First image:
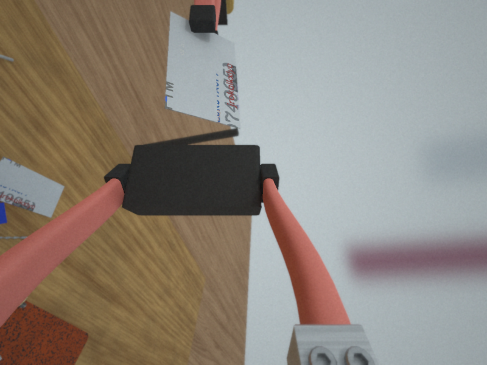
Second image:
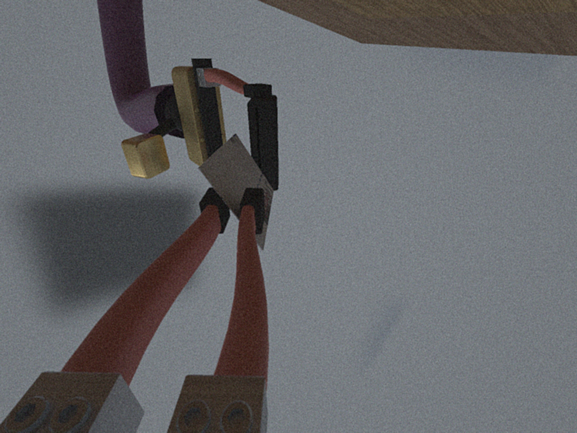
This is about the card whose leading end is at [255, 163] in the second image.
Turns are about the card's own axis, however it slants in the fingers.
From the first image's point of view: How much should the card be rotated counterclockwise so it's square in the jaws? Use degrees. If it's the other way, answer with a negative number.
31

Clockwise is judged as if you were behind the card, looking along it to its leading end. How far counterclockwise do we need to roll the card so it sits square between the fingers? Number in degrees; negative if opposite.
-31

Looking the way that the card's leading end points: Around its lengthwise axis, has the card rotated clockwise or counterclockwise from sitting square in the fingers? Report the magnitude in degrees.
31° counterclockwise

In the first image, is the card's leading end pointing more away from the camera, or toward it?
toward

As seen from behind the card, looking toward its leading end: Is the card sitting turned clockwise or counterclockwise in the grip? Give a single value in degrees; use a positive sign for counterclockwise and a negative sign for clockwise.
31
